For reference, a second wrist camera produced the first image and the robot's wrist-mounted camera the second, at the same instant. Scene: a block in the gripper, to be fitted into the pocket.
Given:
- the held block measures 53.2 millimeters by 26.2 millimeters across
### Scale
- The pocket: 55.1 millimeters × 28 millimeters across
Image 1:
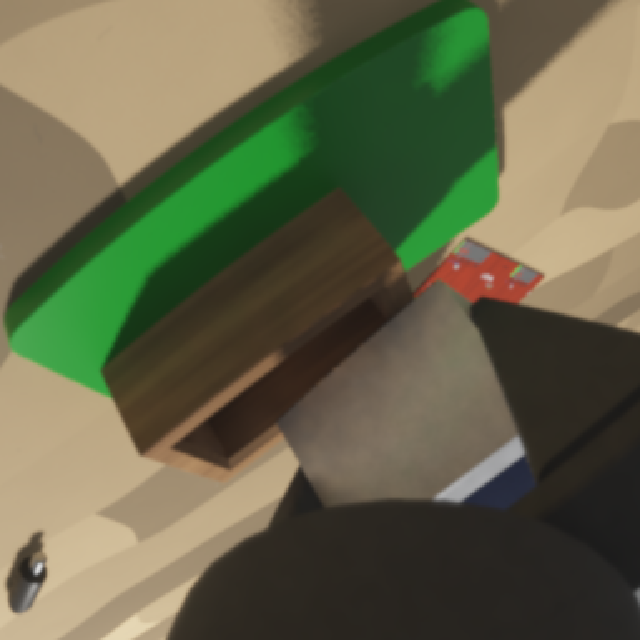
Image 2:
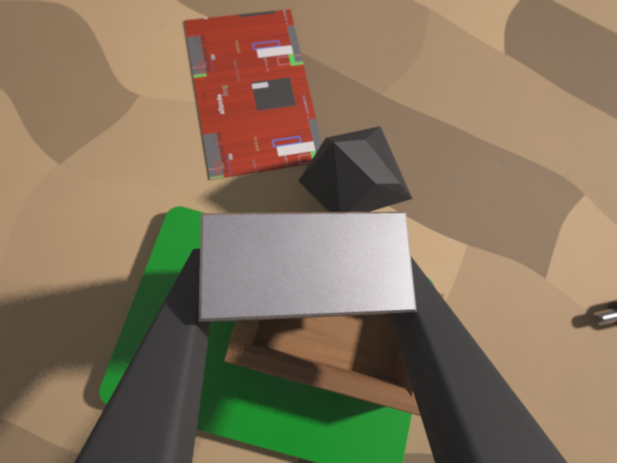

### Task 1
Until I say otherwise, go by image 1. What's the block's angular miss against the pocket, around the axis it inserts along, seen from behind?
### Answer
18 degrees counterclockwise

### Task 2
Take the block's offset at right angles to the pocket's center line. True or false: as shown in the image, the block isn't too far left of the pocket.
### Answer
True

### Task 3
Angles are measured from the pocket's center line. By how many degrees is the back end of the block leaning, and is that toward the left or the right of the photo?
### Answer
2°, toward the left.

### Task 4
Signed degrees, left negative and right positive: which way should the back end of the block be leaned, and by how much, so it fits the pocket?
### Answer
+2°

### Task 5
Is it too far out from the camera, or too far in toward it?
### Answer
Too far out from the camera, 10.2 mm.

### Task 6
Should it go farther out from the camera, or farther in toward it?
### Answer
Farther in toward the camera, 10.2 mm.
